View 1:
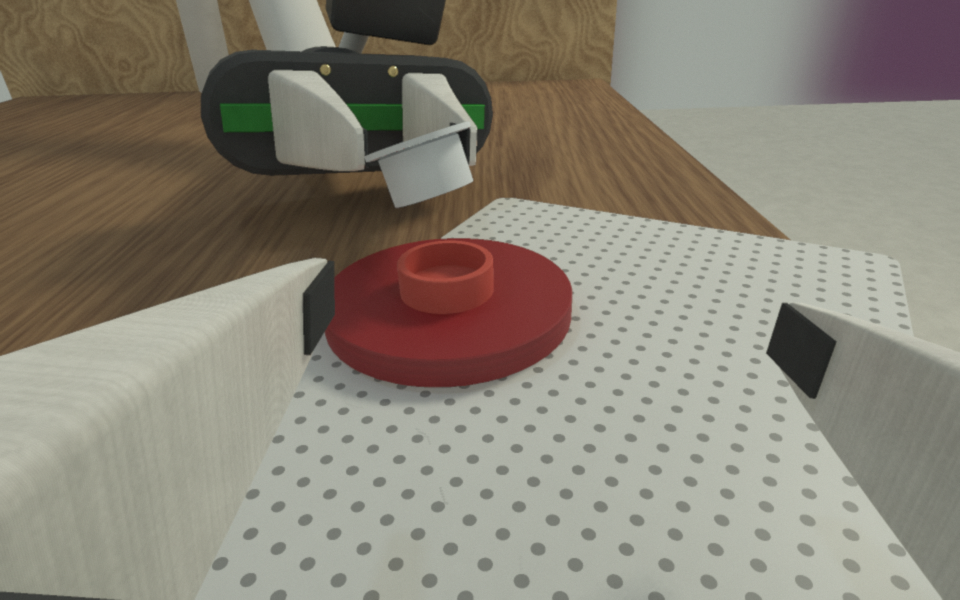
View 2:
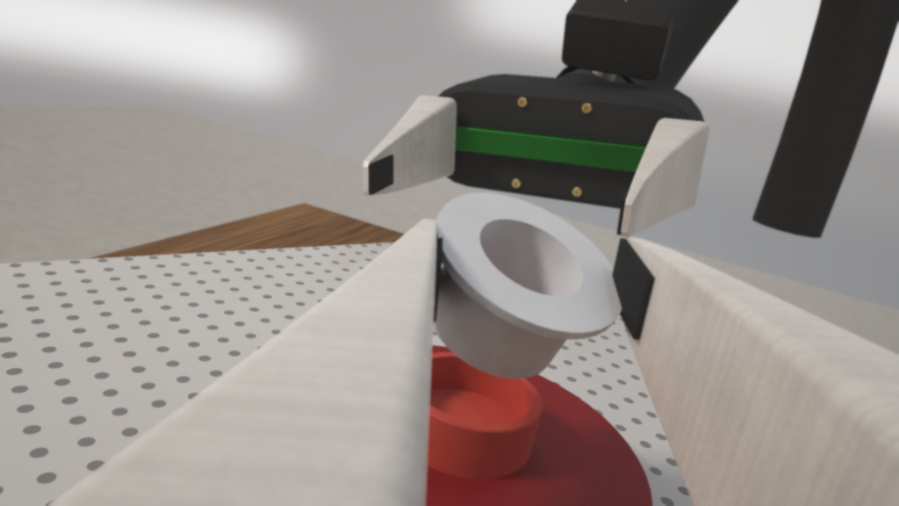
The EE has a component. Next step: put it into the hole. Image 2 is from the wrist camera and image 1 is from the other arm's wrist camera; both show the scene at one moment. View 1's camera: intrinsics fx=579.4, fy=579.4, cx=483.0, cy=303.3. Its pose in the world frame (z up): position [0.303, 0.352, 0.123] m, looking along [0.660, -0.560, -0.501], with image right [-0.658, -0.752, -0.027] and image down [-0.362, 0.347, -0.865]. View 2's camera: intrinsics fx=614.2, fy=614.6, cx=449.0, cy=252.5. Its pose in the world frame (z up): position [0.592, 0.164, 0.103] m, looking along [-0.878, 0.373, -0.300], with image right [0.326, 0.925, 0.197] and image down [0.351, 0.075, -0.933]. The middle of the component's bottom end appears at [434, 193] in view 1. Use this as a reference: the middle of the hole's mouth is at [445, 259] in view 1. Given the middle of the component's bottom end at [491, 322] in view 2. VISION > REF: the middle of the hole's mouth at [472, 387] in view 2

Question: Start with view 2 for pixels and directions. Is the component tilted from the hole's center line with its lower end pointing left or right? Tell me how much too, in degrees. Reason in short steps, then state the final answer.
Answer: Lower end at [491, 322]
20 mm back along its center line: [529, 258]
If it were straight, that would be at [511, 240]
The difference has a component of 21.6 px right
At about 4.69 px/mm, that's 21.6 / 4.69 = 4.6 mm
Its top leans asin(4.6 / 20) = 13° that way, so its lower end points left
Final answer: Left, 13°
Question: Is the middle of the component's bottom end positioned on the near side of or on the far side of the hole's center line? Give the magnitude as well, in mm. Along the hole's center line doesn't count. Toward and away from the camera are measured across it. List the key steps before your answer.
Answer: View 2: lower end at [491, 322], hole at [472, 387]
View 1: lower end at [434, 193], hole at [445, 259]
Let g be the gap along the axis, d the offset away from view 2's camera, and s the offset to the right in view 2
s ≈ 1.0 mm
In view 2 it looks 15.0 mm out along the axis: 0.87 g + 0.48 d = 15.0
In view 1 it looks 25.5 mm out along the axis: 0.9 g - 0.43 d - 0.06 s = 25.5
Solving: g = 23.2 mm, d = -10.8 mm
Final answer: Near side, 10.8 mm
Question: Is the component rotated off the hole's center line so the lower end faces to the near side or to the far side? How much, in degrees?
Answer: Far side, 17°
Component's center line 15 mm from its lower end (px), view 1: [420, 155]
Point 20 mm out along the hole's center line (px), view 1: [441, 211]
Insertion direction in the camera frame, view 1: [0.03, 0.87, 0.50]
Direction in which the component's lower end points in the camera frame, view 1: [0.31, 0.91, 0.27]
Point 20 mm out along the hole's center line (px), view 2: [488, 316]
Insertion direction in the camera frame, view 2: [-0.20, 0.93, 0.30]
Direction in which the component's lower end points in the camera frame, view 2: [-0.36, 0.74, 0.57]
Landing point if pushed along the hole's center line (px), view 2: [470, 409]
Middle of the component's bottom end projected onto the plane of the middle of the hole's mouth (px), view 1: [438, 248]
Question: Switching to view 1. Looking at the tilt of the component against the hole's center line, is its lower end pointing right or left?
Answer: Right
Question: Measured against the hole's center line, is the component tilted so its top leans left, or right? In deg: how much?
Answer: Left, 15°
